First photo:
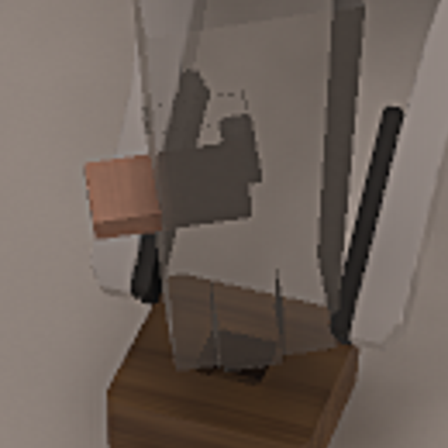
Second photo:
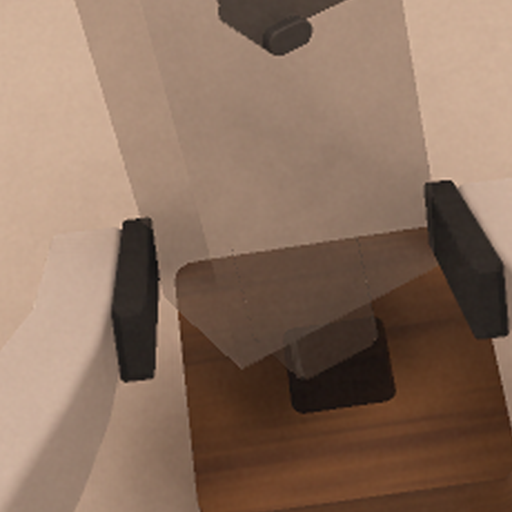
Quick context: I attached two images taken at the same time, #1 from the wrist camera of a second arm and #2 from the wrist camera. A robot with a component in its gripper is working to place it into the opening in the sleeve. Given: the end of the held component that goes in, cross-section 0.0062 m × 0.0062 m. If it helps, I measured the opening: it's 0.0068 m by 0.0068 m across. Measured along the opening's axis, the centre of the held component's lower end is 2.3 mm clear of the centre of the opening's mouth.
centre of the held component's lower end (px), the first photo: (247, 342)
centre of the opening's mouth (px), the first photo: (236, 356)
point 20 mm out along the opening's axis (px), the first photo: (242, 176)
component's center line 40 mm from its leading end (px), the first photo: (244, 57)
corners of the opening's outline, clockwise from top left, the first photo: (213, 327), (280, 342), (259, 386), (191, 371)
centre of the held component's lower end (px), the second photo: (316, 343)
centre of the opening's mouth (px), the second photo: (338, 364)
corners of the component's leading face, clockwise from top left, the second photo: (259, 342), (330, 305), (375, 343), (303, 381)
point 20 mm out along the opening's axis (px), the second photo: (313, 171)
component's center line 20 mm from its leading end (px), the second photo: (255, 77)
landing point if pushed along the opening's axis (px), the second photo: (319, 362)
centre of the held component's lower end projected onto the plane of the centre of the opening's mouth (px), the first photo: (246, 361)

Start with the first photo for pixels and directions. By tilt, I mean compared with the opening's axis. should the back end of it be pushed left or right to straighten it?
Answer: right

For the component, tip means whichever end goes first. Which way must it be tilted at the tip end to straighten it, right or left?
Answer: left

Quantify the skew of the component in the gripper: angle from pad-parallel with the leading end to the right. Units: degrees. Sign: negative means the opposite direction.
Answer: -5.9

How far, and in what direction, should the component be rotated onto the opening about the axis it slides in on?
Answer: 27.1 degrees clockwise

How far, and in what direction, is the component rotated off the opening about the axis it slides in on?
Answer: 27.1 degrees counterclockwise

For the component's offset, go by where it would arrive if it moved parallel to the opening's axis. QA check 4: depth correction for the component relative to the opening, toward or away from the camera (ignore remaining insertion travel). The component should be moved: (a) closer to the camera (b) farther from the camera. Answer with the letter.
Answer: b

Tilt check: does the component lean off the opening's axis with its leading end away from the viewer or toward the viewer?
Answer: away

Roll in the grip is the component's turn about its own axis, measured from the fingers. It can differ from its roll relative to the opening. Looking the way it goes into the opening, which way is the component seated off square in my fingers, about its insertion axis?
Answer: Counterclockwise

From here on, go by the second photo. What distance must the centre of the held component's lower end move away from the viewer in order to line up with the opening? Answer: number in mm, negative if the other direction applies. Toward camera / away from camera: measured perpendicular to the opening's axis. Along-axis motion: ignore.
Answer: -0.3

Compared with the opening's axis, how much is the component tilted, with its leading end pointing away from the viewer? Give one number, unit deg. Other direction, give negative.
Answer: -18.5

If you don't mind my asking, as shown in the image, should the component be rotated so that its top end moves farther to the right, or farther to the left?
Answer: Its top end should move 4.1° farther to the right.

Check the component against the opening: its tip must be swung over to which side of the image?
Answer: Left
